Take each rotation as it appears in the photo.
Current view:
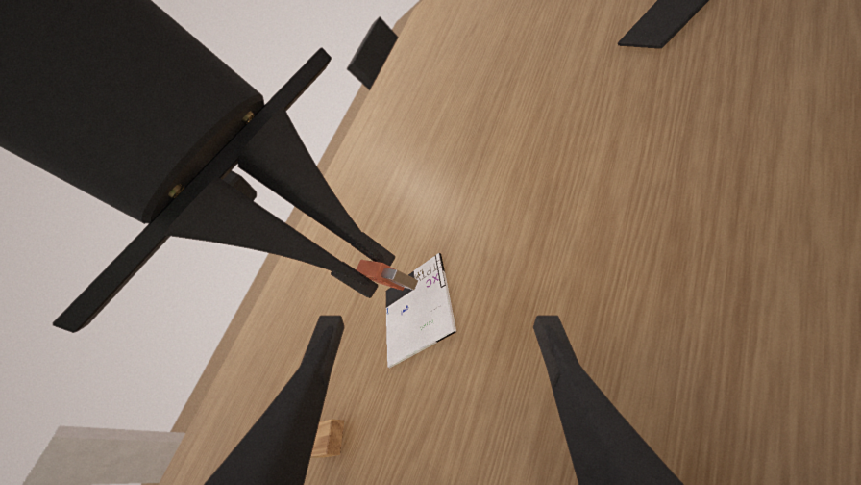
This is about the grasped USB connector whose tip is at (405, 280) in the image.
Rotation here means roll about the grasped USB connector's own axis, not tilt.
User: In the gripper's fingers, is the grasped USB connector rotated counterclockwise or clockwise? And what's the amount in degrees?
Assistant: 9° counterclockwise
